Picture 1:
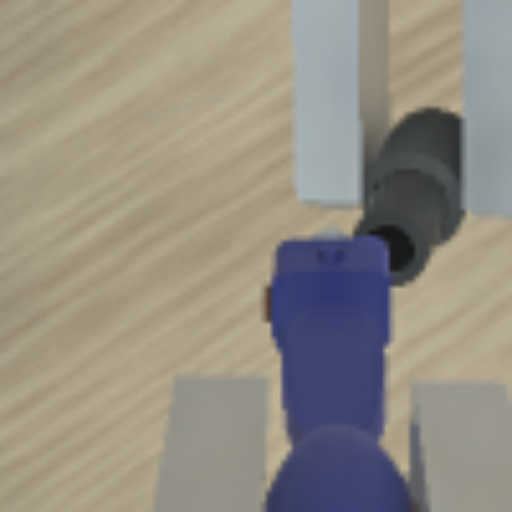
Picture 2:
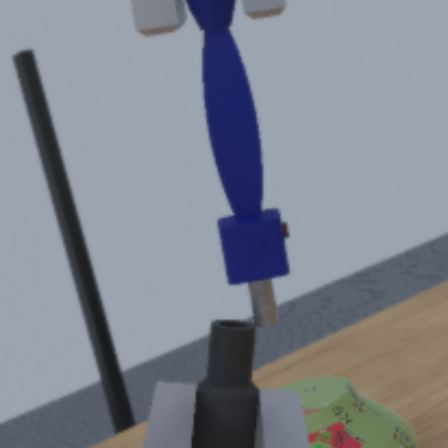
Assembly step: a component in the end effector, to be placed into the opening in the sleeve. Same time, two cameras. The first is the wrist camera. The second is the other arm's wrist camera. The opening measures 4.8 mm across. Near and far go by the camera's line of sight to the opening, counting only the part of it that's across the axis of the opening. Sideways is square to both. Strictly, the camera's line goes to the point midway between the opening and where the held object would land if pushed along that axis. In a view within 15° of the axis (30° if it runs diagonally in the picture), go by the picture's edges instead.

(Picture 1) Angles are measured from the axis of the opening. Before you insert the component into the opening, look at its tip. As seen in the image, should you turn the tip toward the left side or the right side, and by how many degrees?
The right side, 9 degrees
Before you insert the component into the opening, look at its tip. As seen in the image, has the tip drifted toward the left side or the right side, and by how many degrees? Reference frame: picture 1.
The left side, 9 degrees
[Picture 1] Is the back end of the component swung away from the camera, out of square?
No
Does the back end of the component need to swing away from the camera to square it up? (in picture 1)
Yes
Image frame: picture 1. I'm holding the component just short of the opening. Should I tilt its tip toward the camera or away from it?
Toward the camera.
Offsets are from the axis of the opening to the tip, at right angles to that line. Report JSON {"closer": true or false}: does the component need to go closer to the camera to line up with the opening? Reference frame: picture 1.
{"closer": true}
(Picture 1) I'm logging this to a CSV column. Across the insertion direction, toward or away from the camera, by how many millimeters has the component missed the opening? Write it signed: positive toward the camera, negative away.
-3
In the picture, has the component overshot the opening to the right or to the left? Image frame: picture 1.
It has overshot to the left.
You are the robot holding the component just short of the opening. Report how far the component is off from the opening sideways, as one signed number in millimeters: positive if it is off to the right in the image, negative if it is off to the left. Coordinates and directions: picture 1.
-5 mm
